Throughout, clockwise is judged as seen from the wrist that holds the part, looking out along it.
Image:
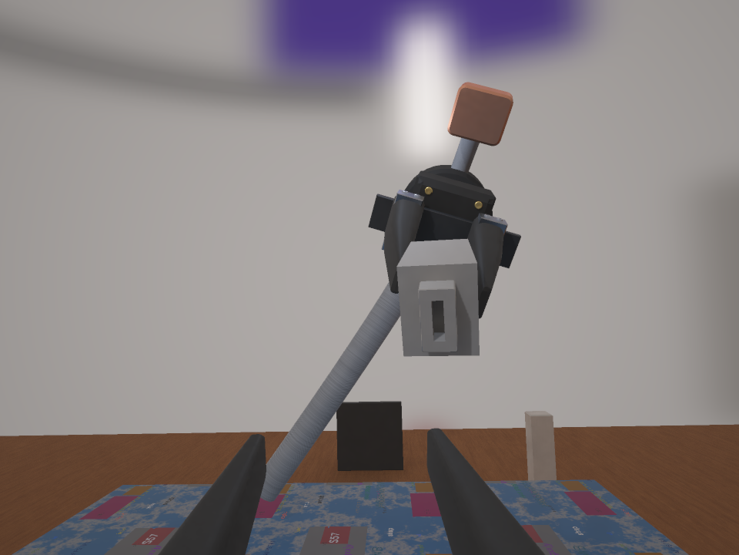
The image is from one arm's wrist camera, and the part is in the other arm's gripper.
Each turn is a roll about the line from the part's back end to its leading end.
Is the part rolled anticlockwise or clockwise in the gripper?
Clockwise
